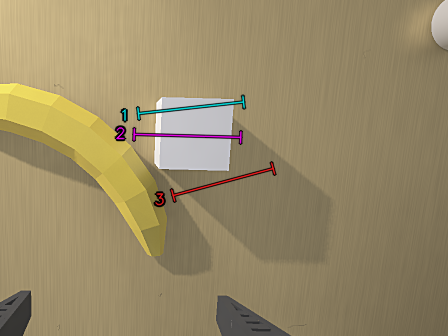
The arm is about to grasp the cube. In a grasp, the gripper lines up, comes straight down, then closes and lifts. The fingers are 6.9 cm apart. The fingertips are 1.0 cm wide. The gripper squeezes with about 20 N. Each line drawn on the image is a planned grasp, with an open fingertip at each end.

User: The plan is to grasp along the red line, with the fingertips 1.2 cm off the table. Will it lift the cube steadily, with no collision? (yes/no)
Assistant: no
